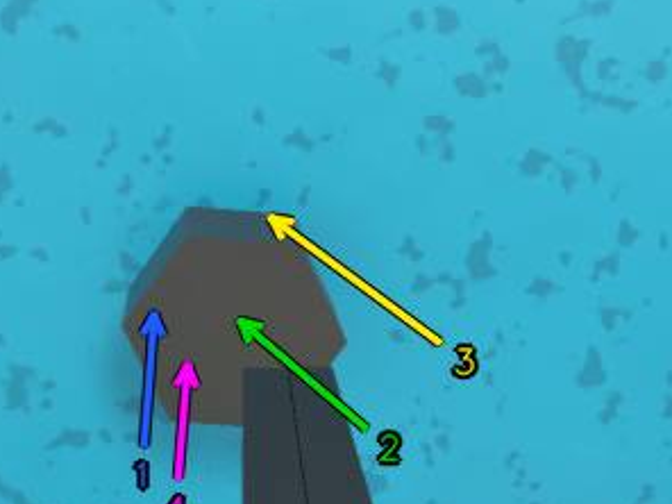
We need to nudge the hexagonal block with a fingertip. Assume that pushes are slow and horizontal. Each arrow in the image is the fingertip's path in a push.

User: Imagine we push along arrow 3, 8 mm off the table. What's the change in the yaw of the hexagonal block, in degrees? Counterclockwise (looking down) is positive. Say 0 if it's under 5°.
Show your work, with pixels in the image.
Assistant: The push goes from (438, 342) to (271, 218).
In the image, it goes mostly left.
The center of mass is at (232, 313). Projected to the push's height, it's at (231, 306).
The push's line passes above the center of mass.
Pushing left, above the center of mass, turns it counterclockwise.
Answer: 35
